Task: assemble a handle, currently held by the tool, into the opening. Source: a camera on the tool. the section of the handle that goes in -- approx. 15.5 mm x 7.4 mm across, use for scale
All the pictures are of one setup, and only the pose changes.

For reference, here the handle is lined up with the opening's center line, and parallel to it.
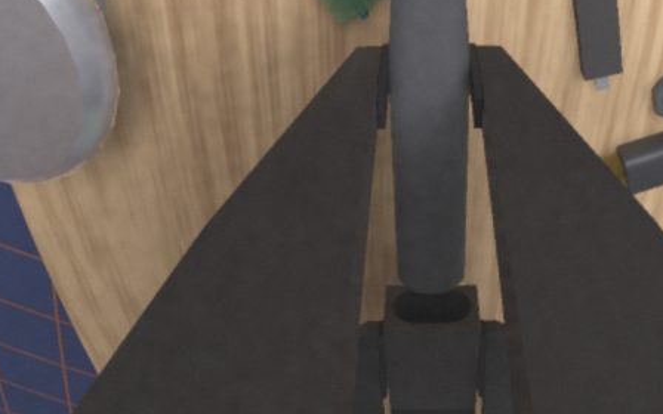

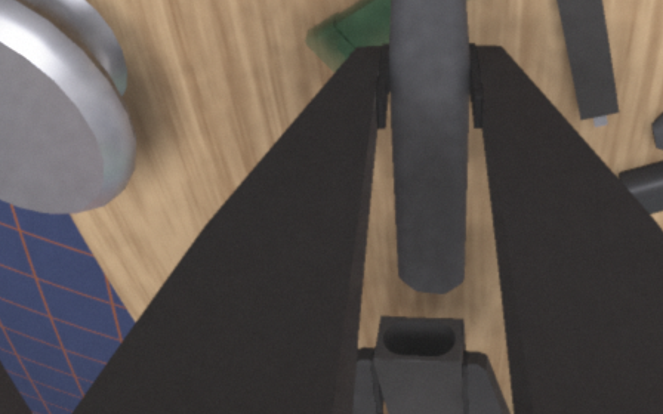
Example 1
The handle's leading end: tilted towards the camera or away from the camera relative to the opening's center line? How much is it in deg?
6° towards
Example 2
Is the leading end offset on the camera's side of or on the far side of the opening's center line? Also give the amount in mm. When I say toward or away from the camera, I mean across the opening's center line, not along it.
3 mm to the camera's side
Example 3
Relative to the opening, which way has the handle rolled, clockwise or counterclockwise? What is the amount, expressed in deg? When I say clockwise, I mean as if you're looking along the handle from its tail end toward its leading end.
3° clockwise
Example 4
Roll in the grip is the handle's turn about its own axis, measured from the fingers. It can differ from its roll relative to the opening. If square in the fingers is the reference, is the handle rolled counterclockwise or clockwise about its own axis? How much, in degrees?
9° clockwise

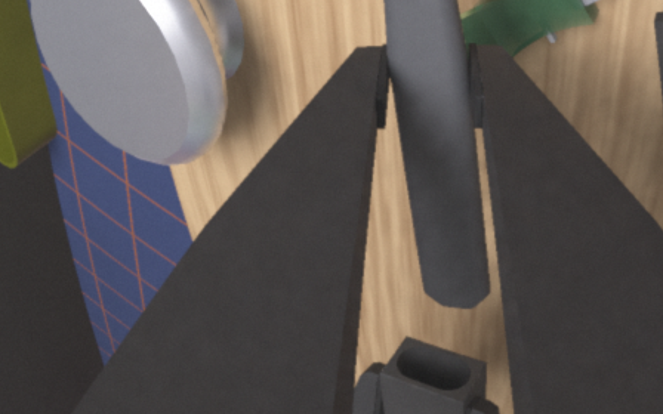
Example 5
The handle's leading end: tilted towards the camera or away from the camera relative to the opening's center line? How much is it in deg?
5° towards
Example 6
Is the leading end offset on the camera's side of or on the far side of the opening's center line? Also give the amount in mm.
0 mm
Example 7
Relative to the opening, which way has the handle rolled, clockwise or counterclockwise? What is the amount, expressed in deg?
9° counterclockwise
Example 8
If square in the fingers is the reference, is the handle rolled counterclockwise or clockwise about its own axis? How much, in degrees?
18° clockwise

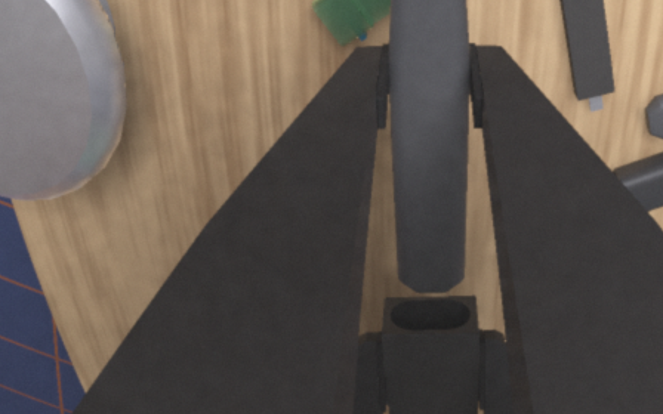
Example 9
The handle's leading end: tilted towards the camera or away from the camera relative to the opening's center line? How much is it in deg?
7° away
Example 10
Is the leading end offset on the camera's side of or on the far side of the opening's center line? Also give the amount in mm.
0 mm
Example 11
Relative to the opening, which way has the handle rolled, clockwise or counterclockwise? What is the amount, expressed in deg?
0°
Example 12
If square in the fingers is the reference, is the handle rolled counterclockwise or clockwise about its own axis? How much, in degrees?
0°
